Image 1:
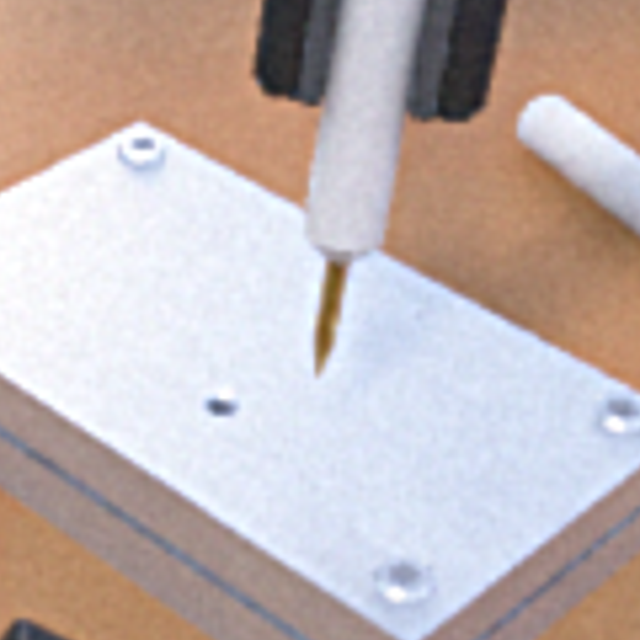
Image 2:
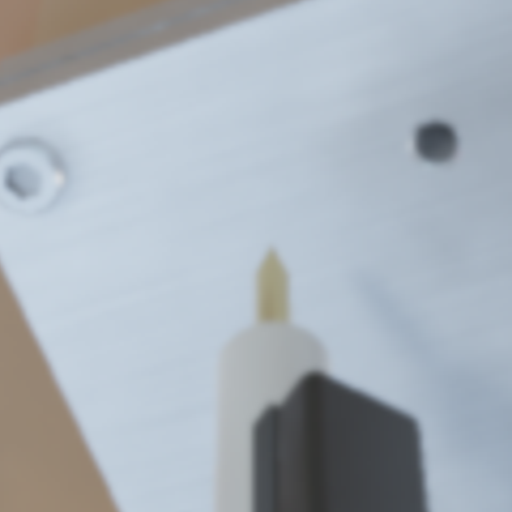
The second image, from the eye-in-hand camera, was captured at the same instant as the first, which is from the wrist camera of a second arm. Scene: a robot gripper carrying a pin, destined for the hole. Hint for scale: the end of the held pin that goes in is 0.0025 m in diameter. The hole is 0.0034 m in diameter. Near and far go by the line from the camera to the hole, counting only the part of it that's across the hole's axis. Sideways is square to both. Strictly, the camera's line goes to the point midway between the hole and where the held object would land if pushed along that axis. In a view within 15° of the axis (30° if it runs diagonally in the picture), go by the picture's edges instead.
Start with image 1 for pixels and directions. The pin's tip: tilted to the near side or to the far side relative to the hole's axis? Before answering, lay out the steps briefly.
If it were straight, the pin would be seen about 52° from end-on
It's seen about 67° from end-on
Its back end leans 67 - 52 = 15° to the far side, so its tip points to the near side
So: near side

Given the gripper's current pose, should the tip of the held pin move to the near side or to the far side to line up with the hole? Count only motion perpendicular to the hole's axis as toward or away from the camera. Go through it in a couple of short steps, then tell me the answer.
Image 1: tip at (317, 378), hole at (221, 403)
Image 2: tip at (271, 248), hole at (435, 145)
Let g be the gap along the axis, d the offset away from image 1's camera, and s the offset to the right in image 1
s ≈ 9.4 mm
In image 1 it looks 3.5 mm out along the axis: 0.78 g + 0.63 d - 0.02 s = 3.5
In image 2 it looks -8.4 mm across the axis (right is positive): 0.97 d - 0.23 s = -8.4
Solving: g = 9.9 mm, d = -6.4 mm
So: far side

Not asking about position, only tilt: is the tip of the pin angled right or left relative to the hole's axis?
left

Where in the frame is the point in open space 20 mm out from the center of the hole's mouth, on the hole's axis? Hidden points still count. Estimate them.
(238, 247)

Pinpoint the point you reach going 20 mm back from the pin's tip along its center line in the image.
(351, 185)

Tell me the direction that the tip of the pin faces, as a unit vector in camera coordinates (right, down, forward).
[-0.08, 0.87, 0.48]

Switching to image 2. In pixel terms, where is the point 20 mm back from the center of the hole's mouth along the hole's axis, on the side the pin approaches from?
(394, 253)

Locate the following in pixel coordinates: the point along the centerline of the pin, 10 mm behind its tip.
(273, 328)

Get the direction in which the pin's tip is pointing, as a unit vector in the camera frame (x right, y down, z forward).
[-0.02, -0.54, 0.84]

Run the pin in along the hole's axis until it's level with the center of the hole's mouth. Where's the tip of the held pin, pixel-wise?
(297, 195)

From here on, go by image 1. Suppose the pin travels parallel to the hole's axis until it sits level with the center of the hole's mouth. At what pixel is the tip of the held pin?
(306, 453)
